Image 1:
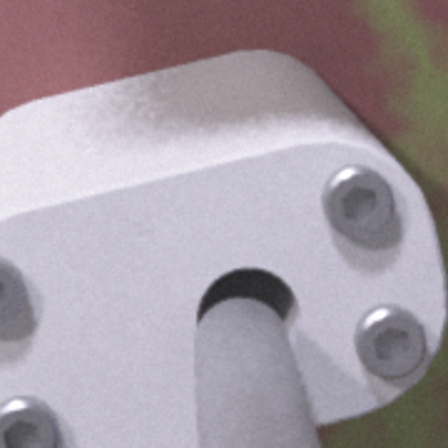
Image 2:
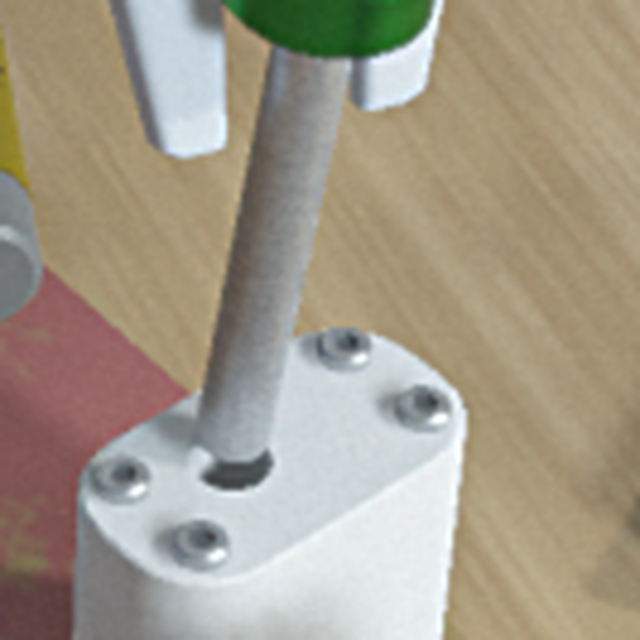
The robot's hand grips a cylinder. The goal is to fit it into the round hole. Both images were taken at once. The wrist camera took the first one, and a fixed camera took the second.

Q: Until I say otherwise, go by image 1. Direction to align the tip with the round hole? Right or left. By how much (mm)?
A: Right, 1.1 mm
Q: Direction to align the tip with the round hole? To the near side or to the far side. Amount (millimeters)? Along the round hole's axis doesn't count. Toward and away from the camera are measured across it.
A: Near side, 1.1 mm
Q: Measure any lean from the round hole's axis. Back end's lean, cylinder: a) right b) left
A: b
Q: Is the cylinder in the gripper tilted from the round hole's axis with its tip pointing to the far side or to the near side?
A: Far side
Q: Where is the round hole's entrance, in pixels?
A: (248, 319)
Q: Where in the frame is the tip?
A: (241, 346)
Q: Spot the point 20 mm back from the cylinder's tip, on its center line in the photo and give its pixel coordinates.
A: (255, 429)
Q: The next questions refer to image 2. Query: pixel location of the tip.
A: (231, 434)
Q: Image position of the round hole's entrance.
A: (231, 461)
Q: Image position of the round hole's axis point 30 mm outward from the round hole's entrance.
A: (246, 217)
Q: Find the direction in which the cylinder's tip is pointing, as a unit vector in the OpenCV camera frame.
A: [-0.17, 0.77, 0.61]
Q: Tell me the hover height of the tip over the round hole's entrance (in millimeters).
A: 1.9 mm
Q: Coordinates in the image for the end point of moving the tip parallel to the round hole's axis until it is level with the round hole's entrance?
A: (230, 449)
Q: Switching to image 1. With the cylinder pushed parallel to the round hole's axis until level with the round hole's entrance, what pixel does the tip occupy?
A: (238, 337)
